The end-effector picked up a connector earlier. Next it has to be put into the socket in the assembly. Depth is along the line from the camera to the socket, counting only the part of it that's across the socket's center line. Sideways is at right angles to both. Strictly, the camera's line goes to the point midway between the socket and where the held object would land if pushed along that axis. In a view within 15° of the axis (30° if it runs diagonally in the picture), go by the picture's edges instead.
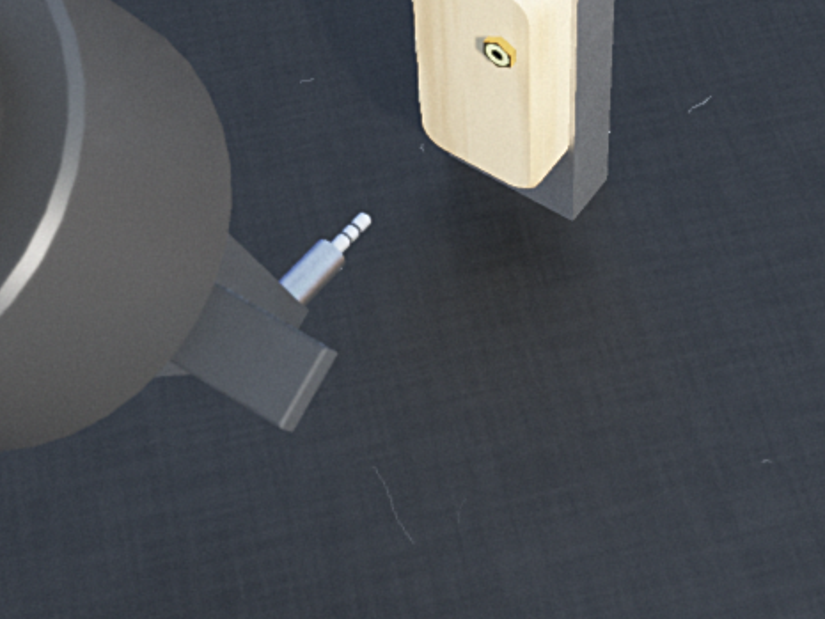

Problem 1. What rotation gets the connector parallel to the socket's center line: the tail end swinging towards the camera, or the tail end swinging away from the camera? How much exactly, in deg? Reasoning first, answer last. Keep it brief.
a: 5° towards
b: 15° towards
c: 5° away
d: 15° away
If it were straight, the connector would be seen about 64° from end-on
It's seen about 59° from end-on
Its tail end leans 64 - 59 = 5° towards the camera, so its tip points away from the camera
Final answer: c
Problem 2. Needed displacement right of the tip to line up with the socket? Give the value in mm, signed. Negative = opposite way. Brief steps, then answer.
Tip at (366, 217), socket at (497, 54)
Gap along the axis ≈ 60.0 mm
Pushed straight in, it lands at (506, 59)
Its miss has a component of 10.4 px right
Scale that way ≈ 3.9 px/mm
Offset = 10.4 / 3.9 = 2.7 mm
Final answer: -2.7
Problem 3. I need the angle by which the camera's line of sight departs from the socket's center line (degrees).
58°
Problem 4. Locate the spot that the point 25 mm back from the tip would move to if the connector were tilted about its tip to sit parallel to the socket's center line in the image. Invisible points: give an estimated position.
(301, 289)
